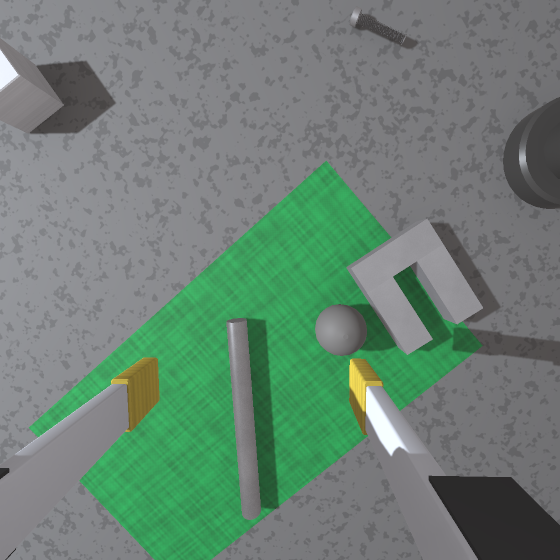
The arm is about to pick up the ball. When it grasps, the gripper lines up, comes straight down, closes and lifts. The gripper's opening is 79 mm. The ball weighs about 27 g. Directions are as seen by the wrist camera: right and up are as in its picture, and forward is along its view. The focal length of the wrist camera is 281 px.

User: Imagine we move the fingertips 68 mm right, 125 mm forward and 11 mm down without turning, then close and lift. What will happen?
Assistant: It's held firmly, and lifts cleanly.

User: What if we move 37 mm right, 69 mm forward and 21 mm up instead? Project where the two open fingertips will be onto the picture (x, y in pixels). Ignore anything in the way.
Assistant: [259, 310] and [379, 310]

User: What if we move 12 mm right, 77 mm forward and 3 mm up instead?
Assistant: [224, 335] and [338, 335]

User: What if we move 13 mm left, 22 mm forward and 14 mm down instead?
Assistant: [153, 391] and [312, 392]

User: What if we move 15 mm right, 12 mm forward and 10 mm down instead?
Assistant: [201, 392] and [375, 394]

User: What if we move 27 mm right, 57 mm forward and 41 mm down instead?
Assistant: [242, 413] and [370, 415]

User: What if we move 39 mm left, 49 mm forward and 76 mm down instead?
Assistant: [128, 478] and [261, 480]

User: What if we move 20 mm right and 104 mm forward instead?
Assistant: [240, 332] and [341, 332]

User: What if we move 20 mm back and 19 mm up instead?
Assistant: [134, 345] and [364, 346]
